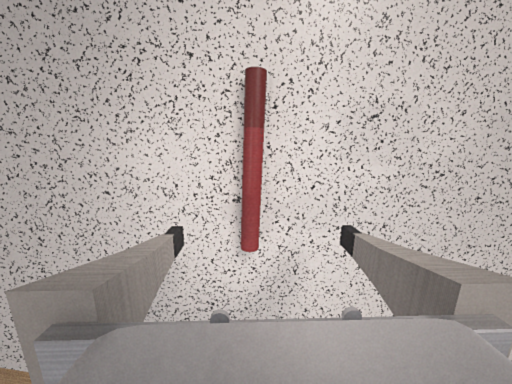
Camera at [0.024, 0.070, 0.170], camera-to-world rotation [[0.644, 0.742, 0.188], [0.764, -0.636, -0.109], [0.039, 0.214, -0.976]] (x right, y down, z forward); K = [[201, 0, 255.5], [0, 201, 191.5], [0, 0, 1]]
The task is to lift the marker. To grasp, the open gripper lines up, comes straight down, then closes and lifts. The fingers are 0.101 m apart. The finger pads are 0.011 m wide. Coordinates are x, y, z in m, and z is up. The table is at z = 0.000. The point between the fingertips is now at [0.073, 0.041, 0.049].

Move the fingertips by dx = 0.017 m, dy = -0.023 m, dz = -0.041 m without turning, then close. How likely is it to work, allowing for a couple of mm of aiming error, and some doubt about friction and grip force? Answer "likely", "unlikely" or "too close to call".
likely

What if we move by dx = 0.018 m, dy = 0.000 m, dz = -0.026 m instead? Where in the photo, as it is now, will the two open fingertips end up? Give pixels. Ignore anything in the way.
[210, 237] and [337, 236]
